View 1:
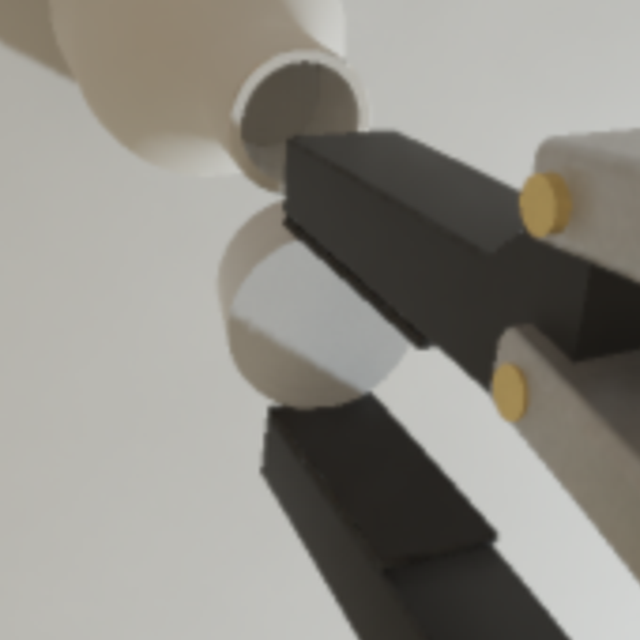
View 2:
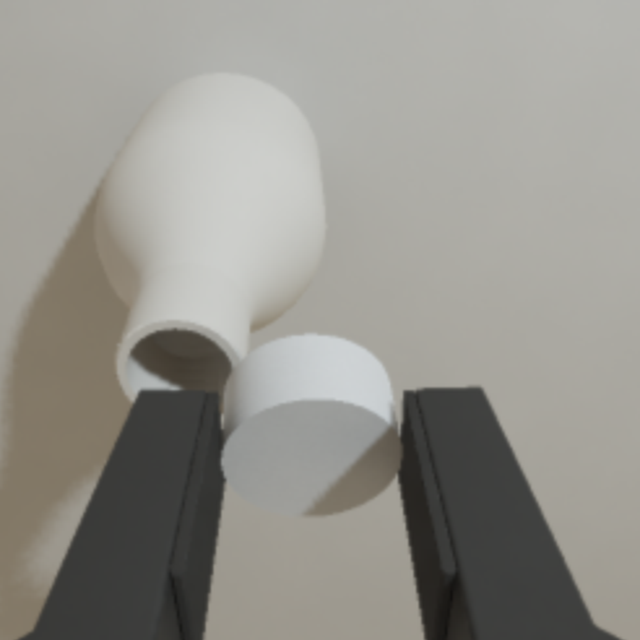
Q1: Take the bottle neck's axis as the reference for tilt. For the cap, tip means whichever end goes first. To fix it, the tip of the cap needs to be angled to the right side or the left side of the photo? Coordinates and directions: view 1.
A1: It needs to be angled to the left side.
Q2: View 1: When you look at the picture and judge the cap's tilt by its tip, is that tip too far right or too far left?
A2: The tip is too far right.
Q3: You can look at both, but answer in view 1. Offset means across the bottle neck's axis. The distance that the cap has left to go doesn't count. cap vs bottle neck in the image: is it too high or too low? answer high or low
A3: low
